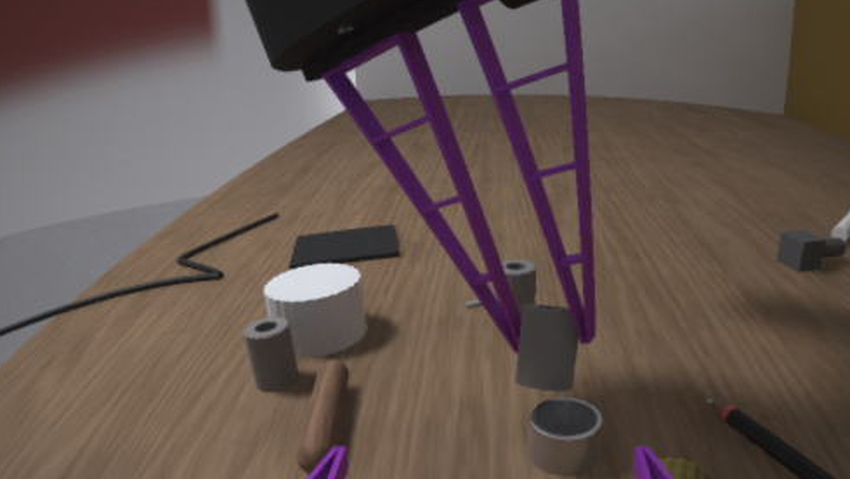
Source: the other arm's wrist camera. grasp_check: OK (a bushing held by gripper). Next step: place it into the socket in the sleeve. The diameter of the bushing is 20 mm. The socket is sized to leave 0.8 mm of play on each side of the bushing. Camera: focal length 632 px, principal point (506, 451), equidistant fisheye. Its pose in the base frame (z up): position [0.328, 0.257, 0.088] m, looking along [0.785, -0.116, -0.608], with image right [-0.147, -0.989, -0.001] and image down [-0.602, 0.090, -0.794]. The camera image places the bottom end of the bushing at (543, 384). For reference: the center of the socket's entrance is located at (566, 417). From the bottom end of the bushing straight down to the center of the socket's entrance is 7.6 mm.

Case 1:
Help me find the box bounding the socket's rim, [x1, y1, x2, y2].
[534, 400, 597, 435]

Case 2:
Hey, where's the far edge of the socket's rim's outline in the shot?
(566, 400)

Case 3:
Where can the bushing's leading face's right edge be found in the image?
(572, 388)

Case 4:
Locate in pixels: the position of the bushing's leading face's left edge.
(515, 381)

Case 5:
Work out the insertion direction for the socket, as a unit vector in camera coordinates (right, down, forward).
[0.00, 0.79, 0.61]

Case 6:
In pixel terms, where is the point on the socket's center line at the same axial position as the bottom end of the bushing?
(567, 398)

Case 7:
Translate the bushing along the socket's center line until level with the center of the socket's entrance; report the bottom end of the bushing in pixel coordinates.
(543, 402)

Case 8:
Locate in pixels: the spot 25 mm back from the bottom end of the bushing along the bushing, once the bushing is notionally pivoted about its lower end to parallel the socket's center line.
(546, 319)

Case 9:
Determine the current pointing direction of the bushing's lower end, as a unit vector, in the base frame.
[-0.33, 0.15, -0.93]

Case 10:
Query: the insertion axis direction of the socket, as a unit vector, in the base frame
[0.00, 0.00, -1.00]

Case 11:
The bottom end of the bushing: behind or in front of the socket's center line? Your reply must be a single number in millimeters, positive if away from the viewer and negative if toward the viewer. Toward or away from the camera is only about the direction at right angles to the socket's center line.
8.1

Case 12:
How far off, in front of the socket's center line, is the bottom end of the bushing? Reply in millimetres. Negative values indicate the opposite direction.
-8.1

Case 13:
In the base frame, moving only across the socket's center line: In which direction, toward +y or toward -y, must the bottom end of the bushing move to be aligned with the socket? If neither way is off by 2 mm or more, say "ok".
-y

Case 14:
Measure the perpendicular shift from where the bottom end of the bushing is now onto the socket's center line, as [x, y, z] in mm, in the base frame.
[-9.9, -6.2, 0.0]

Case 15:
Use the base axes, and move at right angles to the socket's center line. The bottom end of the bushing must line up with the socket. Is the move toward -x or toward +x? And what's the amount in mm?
-x, 9.9 mm

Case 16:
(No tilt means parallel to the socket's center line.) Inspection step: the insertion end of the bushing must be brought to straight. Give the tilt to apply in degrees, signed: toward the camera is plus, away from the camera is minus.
-21°

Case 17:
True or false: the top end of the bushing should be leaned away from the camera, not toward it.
False
